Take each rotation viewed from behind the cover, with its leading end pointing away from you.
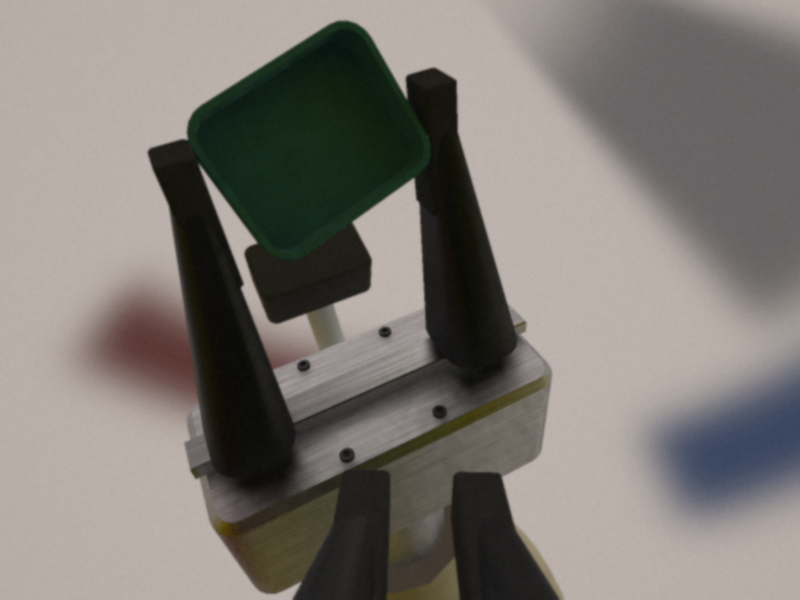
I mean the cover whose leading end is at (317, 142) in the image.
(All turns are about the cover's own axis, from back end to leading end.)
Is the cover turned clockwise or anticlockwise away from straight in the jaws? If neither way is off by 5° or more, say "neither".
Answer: clockwise
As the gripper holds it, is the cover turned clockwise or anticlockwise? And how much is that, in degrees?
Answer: 16° clockwise
